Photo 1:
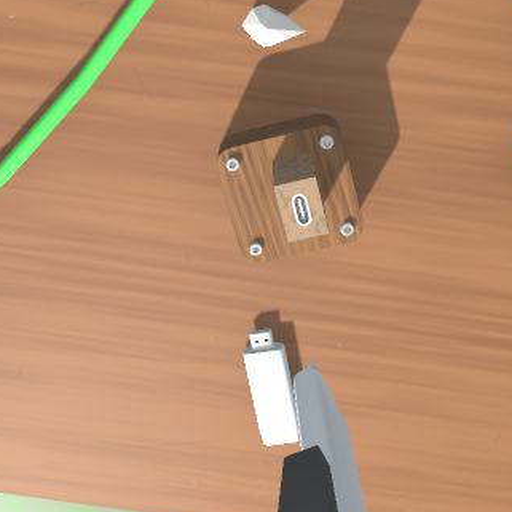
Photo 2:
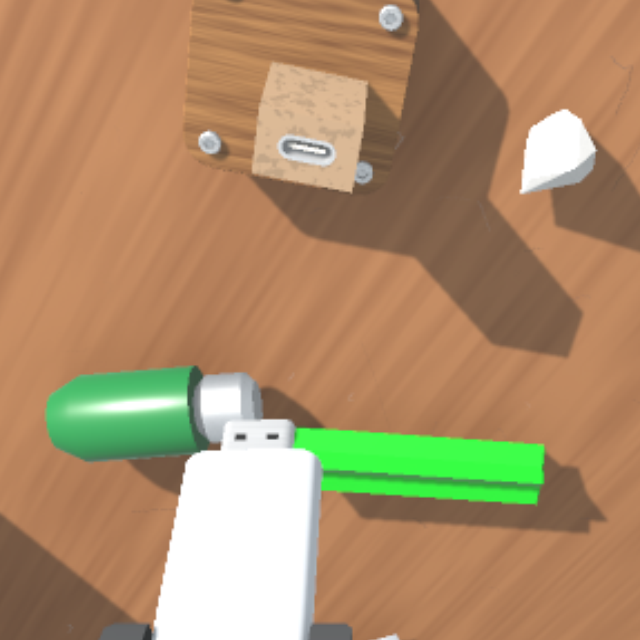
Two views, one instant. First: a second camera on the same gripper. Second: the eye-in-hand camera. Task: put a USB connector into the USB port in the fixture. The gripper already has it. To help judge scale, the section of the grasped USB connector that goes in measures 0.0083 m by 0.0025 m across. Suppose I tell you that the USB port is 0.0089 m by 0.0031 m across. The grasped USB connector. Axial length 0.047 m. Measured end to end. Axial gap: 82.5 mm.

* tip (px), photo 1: (316, 379)
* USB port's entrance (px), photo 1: (301, 210)
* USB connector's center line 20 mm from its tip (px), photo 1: (327, 448)
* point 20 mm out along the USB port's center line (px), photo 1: (305, 239)
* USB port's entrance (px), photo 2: (306, 150)
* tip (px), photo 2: (260, 426)
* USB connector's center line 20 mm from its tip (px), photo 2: (244, 548)
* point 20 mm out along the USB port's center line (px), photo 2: (297, 200)
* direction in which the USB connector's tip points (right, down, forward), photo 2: [-0.03, -0.67, 0.74]
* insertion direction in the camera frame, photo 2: [-0.01, -0.64, 0.77]
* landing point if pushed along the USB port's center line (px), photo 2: (309, 145)
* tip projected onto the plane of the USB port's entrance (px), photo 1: (297, 209)
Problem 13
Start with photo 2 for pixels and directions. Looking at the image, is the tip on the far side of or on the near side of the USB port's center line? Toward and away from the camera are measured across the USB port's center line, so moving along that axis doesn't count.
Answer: near side
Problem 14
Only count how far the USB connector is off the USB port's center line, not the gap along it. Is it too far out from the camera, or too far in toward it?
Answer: Too far in toward the camera, 1.0 mm.
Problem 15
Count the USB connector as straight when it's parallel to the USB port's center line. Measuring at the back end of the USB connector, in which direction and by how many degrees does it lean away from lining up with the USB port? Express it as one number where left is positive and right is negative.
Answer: -2°
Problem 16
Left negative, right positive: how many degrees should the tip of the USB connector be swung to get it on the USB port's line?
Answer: 2°
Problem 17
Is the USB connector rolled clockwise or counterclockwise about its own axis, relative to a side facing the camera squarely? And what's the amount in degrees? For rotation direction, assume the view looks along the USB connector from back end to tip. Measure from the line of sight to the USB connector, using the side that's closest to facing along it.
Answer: 11° counterclockwise
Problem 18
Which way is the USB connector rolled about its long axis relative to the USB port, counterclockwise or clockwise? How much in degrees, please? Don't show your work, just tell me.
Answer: 12° counterclockwise
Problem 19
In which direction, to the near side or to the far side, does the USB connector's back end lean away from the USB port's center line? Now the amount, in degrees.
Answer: 2° to the far side
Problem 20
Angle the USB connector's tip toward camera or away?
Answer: away
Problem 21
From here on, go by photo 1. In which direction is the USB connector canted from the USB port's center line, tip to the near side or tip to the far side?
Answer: far side
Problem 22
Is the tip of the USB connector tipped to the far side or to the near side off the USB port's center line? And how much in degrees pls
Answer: 2° to the far side
